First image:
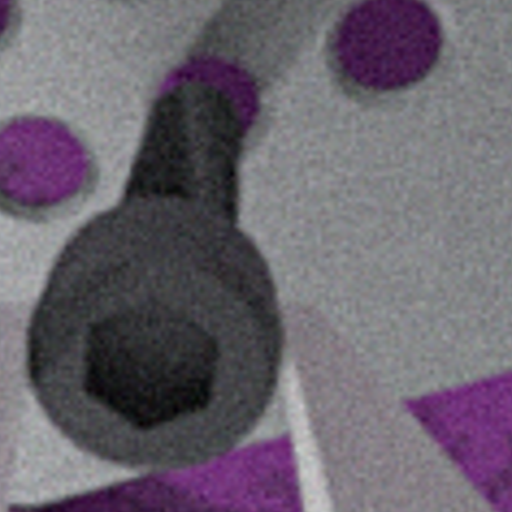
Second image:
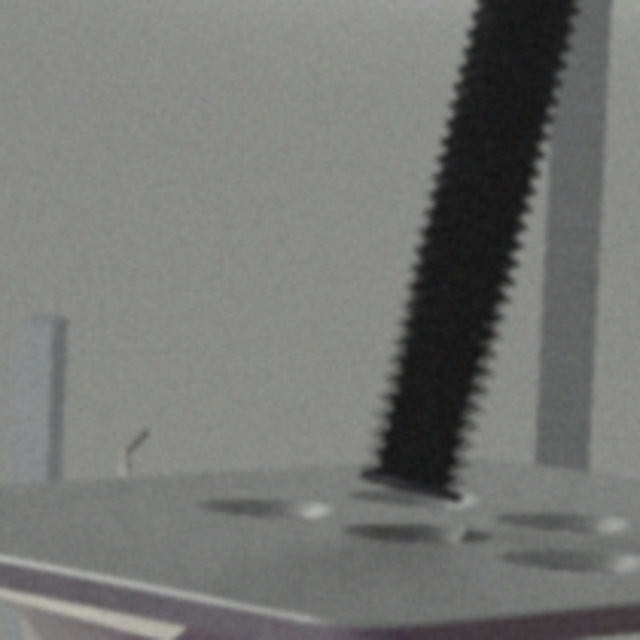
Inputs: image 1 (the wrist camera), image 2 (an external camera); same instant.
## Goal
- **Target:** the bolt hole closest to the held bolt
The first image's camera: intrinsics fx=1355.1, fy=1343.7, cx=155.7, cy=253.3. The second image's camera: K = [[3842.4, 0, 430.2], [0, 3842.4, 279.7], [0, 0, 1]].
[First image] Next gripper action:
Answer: Swing the held bolt's back end 2° to the right and 13° further from the camera, pivoting on its tip. Move the held bolt 0.0023 m to the right. Then push it straight in.
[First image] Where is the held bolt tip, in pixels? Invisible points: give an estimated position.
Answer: (194, 128)
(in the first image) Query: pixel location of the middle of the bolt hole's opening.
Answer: (208, 110)
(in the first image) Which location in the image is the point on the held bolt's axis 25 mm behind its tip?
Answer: (186, 169)
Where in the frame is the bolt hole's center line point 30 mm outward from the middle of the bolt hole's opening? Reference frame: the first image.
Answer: (210, 201)
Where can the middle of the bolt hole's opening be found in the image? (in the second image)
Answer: (416, 533)
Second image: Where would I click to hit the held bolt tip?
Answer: (410, 491)
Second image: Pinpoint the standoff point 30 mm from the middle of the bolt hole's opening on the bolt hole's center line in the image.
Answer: (426, 322)
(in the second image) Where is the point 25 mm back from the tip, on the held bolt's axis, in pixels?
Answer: (451, 320)
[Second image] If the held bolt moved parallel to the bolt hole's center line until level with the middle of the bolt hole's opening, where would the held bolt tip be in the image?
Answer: (408, 531)
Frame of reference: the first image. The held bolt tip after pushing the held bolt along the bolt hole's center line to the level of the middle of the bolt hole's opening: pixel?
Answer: (194, 112)
